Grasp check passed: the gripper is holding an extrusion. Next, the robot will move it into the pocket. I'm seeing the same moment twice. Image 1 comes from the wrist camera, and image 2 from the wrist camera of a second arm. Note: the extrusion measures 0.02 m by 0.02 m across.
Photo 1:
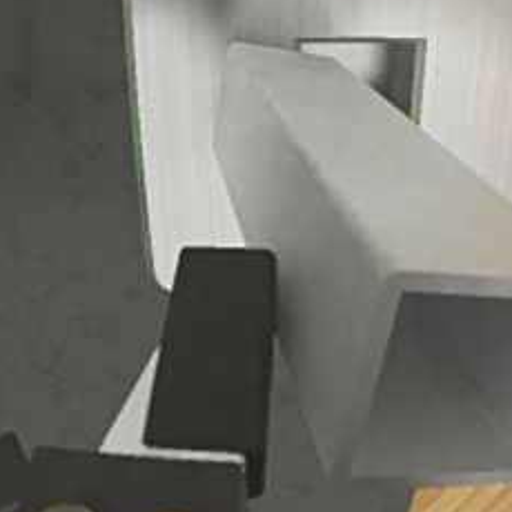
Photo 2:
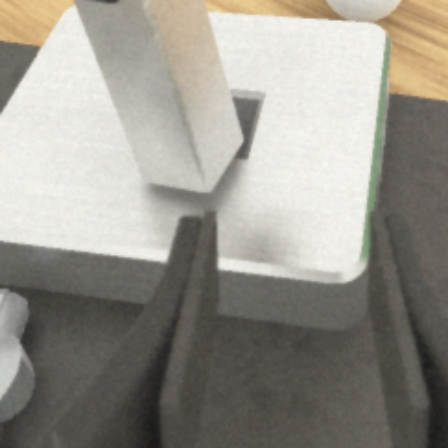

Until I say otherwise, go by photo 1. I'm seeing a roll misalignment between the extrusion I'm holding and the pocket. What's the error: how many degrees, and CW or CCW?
12° CW

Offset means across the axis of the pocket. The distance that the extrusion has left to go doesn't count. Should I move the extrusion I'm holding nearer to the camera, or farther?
I should move it farther.

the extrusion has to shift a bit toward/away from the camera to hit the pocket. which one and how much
away, 4.7 mm

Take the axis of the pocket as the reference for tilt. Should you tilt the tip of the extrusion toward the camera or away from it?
toward

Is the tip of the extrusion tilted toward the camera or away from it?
away

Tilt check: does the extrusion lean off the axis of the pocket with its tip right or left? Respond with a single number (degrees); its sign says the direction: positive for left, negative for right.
9

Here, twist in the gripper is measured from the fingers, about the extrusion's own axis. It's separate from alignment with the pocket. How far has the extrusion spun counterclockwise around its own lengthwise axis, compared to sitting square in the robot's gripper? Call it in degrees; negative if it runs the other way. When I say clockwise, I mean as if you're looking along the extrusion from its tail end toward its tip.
-10
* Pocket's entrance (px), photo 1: [358, 100]
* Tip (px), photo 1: [274, 103]
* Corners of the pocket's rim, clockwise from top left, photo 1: [302, 46], [418, 45], [409, 149], [299, 152]
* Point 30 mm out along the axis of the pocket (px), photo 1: [388, 179]
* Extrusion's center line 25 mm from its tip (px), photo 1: [303, 145]
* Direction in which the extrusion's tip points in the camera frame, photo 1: [-0.25, -0.34, 0.91]
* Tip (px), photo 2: [193, 159]
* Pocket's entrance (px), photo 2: [213, 120]
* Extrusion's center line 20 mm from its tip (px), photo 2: [172, 96]
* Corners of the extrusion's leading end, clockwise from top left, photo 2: [179, 128], [245, 137], [209, 193], [140, 181]
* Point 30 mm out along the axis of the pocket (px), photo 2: [197, 36]
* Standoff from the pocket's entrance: 2.7 mm
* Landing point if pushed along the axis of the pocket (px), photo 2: [195, 165]
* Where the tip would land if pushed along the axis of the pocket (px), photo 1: [273, 97]
